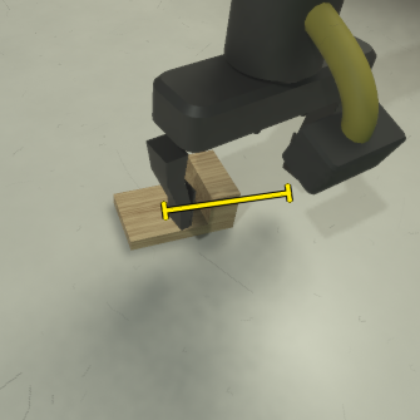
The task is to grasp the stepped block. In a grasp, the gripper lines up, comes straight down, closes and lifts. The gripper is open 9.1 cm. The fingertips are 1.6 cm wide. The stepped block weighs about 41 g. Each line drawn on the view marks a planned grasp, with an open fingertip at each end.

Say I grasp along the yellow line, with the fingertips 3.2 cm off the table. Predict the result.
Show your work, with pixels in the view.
Open fingertips: [164, 210] and [288, 193]
Way in: clear.
The fingers overlap it by 0.4 cm from their tips.
Width at the pads: 2.1 cm
Once gripped, the pads press on it head-on.
Weight: about 41 g
Center of mass: [187, 200], 2.9 cm horizontally from the middle of where it's gripped
The pads can hold that.
Answer: It's held firmly, and lifts cleanly.
